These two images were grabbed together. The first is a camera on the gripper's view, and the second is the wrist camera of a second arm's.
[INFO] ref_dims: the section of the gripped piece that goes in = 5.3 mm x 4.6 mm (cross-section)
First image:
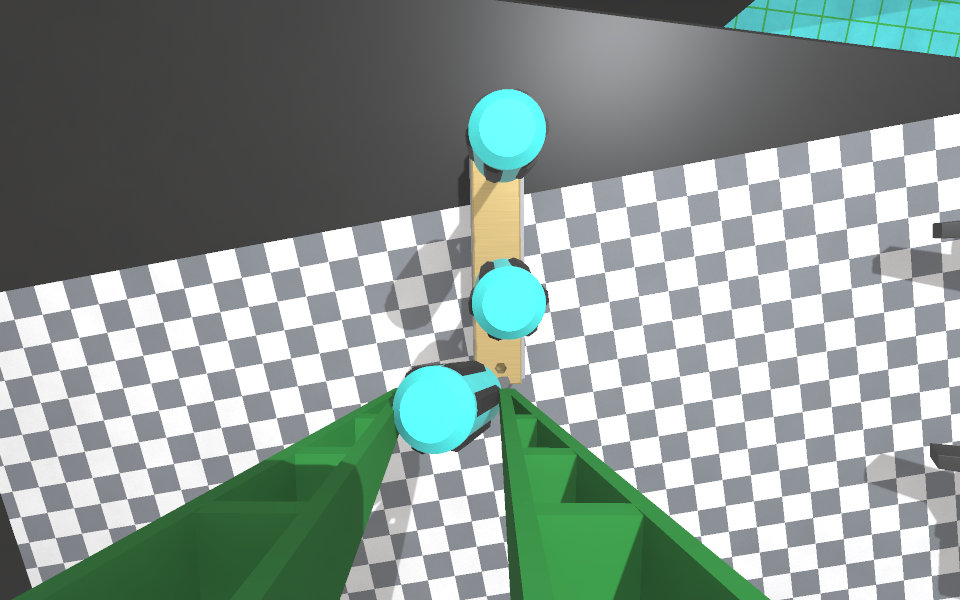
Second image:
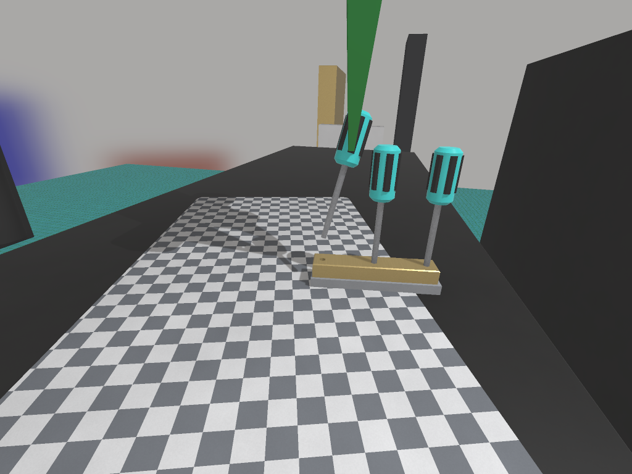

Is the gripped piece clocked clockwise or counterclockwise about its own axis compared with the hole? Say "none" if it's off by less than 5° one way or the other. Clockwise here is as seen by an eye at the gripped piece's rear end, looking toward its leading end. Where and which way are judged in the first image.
none
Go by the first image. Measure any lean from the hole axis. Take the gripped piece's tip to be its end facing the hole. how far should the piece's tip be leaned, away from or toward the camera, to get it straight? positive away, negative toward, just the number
-15°
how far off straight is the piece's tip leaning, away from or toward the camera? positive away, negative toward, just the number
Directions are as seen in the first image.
+15°
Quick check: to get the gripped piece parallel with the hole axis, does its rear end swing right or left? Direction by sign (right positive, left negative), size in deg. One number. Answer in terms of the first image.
10
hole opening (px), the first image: [500, 368]
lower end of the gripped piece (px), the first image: [504, 381]
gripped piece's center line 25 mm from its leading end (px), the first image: [494, 385]
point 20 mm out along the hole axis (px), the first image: [502, 380]
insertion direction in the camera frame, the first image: [0.01, -0.14, 0.99]
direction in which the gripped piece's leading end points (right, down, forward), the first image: [0.21, 0.10, 0.97]
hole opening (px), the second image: [322, 259]
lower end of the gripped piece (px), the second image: [323, 237]
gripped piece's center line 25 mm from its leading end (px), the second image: [331, 210]
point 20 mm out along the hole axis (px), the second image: [323, 239]
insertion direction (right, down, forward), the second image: [-0.03, 0.92, 0.39]
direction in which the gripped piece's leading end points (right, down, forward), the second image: [-0.27, 0.94, 0.21]
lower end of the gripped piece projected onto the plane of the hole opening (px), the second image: [322, 259]
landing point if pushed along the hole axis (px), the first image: [503, 368]
